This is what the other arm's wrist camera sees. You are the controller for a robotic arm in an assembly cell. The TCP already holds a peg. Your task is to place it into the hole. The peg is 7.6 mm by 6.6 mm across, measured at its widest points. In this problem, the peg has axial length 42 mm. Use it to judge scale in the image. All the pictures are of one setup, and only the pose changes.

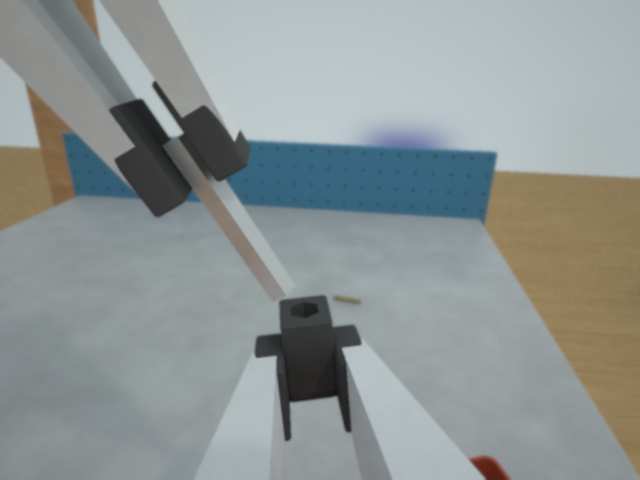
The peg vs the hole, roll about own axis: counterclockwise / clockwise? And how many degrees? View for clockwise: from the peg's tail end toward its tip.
Counterclockwise, 18 degrees
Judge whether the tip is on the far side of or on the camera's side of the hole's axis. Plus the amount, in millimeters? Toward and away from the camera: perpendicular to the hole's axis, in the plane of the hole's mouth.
Camera's side, 1 mm
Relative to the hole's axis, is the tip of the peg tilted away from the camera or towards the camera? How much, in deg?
0 degrees
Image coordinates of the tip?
[281, 290]
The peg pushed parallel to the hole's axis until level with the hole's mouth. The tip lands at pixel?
[284, 314]
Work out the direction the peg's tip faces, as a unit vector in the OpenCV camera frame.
[0.48, 0.78, 0.41]
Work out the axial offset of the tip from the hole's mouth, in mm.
7 mm

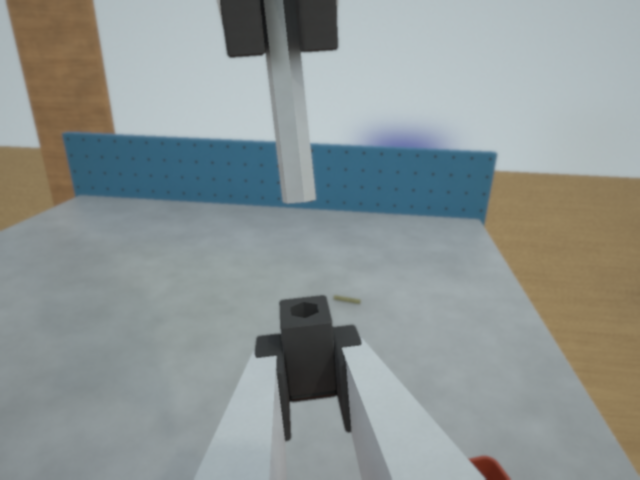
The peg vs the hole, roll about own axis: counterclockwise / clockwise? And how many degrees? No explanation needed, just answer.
Counterclockwise, 15 degrees
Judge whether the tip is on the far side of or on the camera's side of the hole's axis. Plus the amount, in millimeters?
0 mm
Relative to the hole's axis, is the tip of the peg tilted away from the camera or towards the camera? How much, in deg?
Towards, 12 degrees
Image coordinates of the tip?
[299, 200]
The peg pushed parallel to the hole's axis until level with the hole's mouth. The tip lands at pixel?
[309, 309]
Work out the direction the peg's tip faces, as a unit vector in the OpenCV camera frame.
[0.10, 0.97, 0.22]
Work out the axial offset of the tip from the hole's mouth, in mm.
28 mm

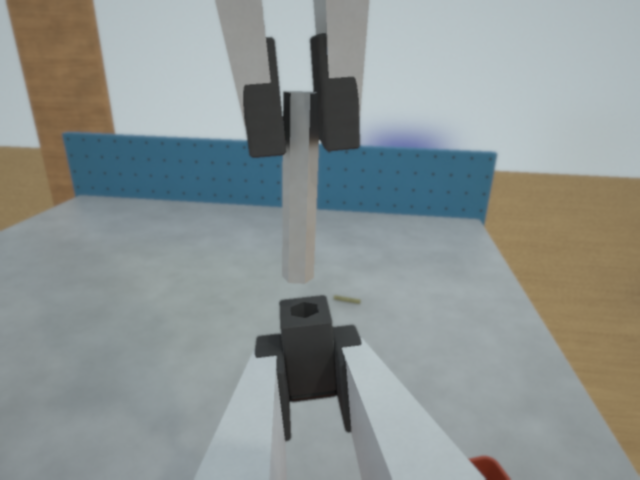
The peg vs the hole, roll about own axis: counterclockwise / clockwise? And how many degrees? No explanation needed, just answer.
Counterclockwise, 22 degrees
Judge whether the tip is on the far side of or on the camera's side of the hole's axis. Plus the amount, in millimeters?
Camera's side, 1 mm
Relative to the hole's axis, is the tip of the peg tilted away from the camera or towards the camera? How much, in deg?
0 degrees
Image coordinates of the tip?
[297, 277]
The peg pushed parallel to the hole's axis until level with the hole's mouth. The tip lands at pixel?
[301, 312]
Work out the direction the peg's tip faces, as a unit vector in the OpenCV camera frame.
[-0.04, 0.92, 0.39]
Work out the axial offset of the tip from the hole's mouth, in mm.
10 mm

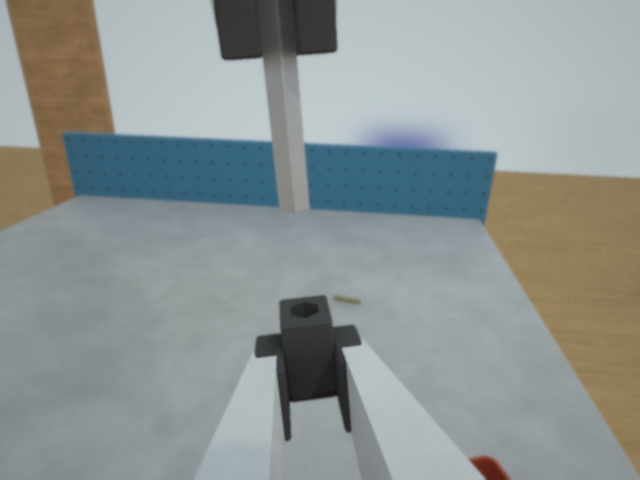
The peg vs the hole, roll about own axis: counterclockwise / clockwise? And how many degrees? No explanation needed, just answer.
0 degrees
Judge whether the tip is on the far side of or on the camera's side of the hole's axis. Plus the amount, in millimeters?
0 mm
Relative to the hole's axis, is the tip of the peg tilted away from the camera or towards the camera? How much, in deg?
0 degrees
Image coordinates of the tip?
[294, 207]
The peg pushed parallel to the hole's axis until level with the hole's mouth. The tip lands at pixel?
[304, 309]
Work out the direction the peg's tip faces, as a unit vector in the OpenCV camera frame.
[0.07, 0.91, 0.41]
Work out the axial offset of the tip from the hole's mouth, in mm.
27 mm

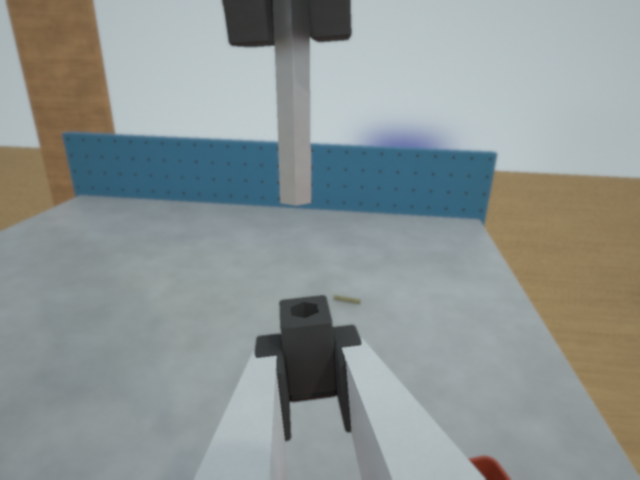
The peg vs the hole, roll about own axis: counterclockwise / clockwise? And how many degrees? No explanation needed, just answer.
Clockwise, 3 degrees
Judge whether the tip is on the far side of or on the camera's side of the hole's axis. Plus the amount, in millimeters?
Camera's side, 2 mm
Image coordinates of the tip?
[295, 200]
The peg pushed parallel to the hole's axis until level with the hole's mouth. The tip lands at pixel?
[306, 314]
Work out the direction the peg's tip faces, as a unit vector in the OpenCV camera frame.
[0.00, 0.91, 0.41]
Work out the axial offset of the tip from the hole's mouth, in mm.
29 mm

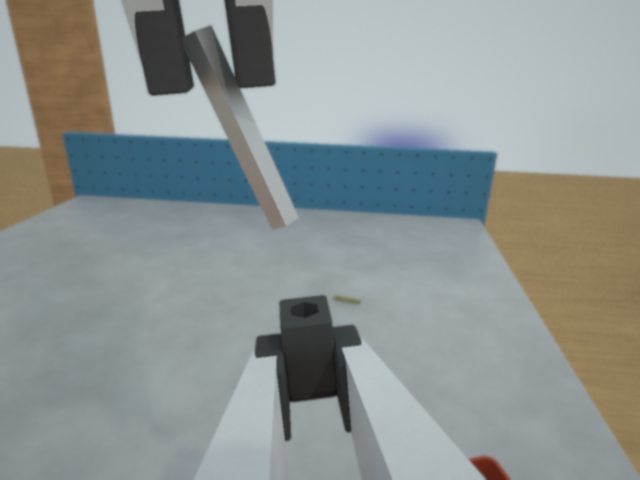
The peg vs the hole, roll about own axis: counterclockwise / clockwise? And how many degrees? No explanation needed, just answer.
Counterclockwise, 5 degrees
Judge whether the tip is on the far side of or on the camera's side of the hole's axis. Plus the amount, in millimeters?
Far side, 1 mm
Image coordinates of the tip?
[284, 221]
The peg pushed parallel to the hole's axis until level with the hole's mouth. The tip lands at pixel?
[294, 308]
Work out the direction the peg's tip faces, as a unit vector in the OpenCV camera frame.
[0.37, 0.84, 0.41]
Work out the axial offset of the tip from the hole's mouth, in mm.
23 mm

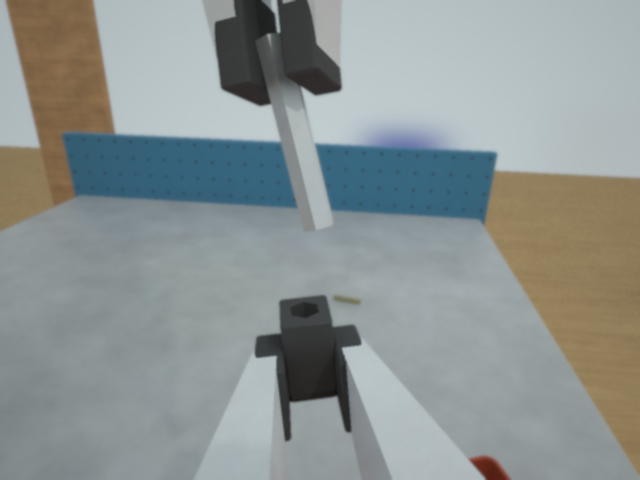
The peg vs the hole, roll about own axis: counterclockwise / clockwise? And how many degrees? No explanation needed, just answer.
Clockwise, 14 degrees
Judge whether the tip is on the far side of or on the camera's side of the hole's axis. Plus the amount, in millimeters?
0 mm
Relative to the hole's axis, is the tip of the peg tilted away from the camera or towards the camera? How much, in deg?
Towards, 13 degrees
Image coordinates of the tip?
[318, 227]
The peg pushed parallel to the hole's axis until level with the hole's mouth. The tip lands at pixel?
[325, 307]
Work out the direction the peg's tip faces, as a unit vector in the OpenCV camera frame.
[0.24, 0.95, 0.20]
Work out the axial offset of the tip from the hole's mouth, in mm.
22 mm

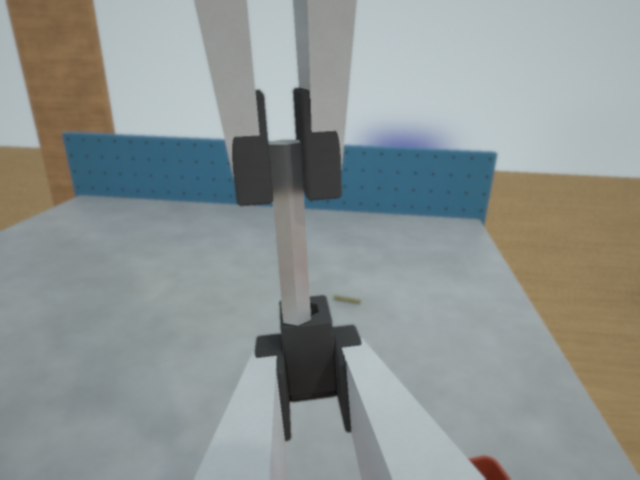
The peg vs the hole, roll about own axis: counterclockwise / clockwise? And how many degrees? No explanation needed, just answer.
Counterclockwise, 3 degrees
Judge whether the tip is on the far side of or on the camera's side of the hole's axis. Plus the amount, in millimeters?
Camera's side, 4 mm
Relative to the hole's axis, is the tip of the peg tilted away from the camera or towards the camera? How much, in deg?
Towards, 1 degree
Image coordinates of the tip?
[296, 317]
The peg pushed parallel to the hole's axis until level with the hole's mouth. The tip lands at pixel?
[296, 318]
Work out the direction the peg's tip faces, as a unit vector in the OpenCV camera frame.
[0.04, 0.92, 0.39]
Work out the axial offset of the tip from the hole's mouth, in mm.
0 mm
